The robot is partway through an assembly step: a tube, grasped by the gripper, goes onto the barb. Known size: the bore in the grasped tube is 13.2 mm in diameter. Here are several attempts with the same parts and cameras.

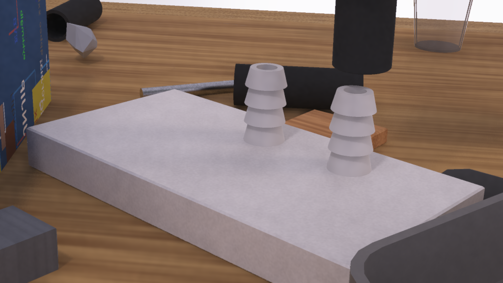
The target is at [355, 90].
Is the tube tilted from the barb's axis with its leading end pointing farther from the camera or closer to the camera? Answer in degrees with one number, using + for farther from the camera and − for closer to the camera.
2

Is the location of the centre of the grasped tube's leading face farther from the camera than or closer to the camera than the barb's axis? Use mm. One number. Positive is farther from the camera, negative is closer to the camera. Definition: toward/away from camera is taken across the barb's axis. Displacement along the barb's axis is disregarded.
7.8

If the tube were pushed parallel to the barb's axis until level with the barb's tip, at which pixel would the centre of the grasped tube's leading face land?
[360, 83]

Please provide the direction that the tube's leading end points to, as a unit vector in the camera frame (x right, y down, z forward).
[-0.01, 0.93, 0.37]

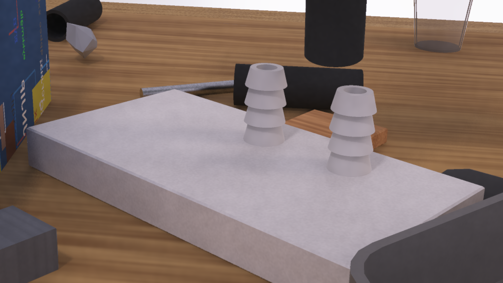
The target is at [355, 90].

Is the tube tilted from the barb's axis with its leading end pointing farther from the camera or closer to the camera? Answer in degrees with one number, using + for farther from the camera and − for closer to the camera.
8

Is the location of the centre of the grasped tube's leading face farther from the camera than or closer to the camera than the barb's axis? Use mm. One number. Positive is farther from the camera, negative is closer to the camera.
9.1

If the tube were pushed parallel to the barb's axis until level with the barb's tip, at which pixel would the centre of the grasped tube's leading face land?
[332, 79]

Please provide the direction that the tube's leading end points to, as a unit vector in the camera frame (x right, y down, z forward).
[0.01, 0.88, 0.48]

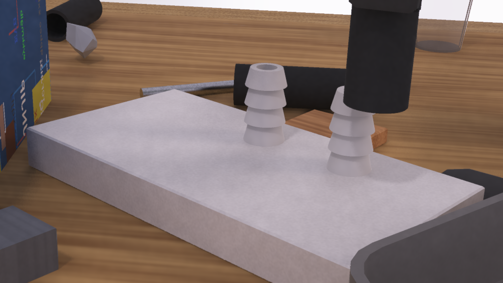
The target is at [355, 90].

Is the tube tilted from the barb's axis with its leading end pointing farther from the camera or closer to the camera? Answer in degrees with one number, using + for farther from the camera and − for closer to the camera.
-2

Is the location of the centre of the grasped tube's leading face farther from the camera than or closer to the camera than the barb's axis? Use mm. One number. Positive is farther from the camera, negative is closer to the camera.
-13.3

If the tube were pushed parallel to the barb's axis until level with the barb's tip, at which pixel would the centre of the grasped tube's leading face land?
[375, 106]

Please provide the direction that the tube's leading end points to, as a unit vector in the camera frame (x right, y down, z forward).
[-0.05, 0.95, 0.31]

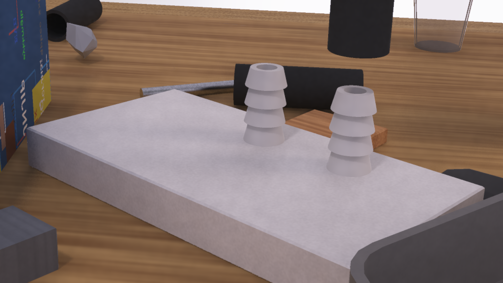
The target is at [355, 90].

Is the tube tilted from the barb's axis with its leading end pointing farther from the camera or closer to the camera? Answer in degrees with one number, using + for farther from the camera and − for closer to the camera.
0

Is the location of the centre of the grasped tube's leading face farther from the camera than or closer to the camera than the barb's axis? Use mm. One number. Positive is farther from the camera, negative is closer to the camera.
0.0

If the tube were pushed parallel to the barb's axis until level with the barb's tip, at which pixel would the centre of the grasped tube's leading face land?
[354, 90]

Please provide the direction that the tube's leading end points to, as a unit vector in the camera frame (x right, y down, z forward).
[-0.03, 0.94, 0.35]

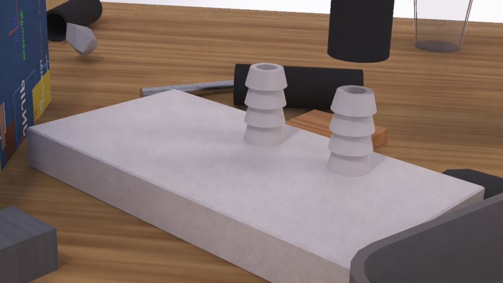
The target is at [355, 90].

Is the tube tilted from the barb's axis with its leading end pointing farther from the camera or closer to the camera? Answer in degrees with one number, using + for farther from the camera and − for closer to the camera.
0

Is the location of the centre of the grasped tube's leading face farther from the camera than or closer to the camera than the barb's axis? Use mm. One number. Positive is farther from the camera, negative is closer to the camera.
0.0

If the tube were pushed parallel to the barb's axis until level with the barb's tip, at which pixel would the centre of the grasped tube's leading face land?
[355, 90]

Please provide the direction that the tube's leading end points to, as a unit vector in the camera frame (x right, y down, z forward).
[-0.03, 0.94, 0.35]

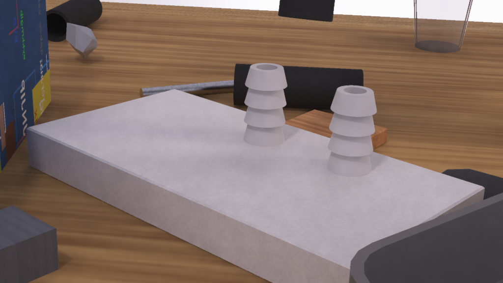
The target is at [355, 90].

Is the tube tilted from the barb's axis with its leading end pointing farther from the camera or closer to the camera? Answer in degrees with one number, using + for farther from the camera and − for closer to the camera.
-11

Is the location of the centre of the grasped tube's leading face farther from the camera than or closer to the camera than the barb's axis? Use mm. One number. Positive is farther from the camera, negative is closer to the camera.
28.6

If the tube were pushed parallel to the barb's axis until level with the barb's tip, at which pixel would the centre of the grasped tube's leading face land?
[302, 61]

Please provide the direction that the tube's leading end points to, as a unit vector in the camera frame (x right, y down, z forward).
[-0.11, 0.98, 0.17]

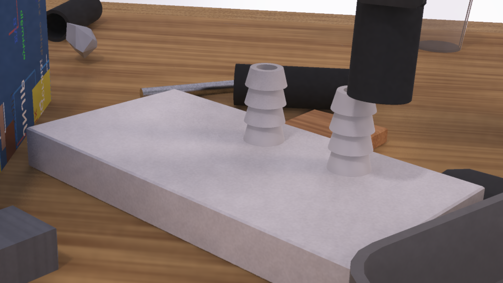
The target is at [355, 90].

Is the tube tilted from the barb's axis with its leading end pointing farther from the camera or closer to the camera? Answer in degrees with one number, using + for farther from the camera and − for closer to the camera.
-6

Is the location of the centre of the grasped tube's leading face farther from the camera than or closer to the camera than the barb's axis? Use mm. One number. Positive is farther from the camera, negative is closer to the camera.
-12.6

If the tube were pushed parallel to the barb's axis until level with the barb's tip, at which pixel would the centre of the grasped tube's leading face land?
[378, 106]

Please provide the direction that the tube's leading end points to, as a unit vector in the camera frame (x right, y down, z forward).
[-0.08, 0.96, 0.26]

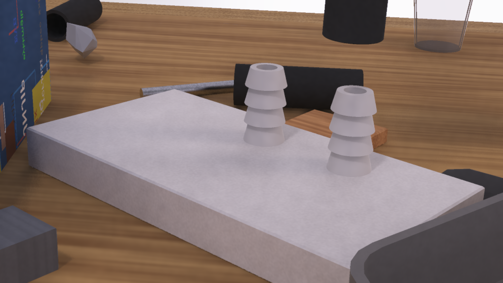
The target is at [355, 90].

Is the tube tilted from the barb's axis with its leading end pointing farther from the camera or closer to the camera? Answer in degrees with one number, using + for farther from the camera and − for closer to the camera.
1

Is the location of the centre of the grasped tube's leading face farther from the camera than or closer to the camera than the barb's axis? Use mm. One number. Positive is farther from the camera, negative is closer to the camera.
2.8

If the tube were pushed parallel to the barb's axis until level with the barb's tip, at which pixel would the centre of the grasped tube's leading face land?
[348, 87]

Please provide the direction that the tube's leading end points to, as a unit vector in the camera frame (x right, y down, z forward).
[-0.06, 0.93, 0.36]
